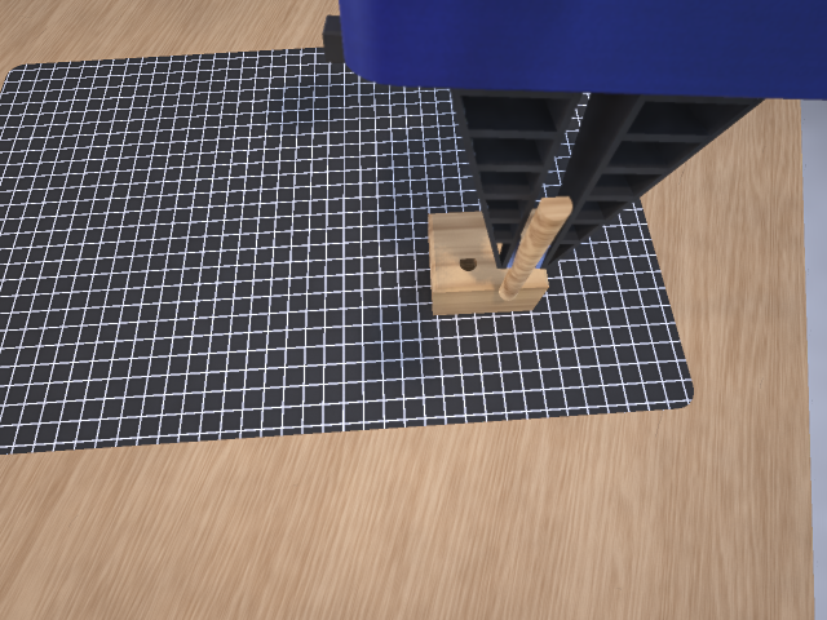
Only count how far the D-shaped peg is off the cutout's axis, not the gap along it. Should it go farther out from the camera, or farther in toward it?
Farther out from the camera, 9.7 mm.

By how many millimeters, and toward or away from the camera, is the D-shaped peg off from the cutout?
9.7 mm toward the camera.

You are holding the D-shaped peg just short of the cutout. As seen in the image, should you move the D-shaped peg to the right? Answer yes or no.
No

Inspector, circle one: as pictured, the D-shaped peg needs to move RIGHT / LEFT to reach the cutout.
Left

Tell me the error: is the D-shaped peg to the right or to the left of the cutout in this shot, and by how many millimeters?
To the right, 21.8 millimeters

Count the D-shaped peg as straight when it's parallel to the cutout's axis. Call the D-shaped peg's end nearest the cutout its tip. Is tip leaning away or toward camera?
away

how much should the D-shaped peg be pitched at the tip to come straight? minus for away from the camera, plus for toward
+7.2°
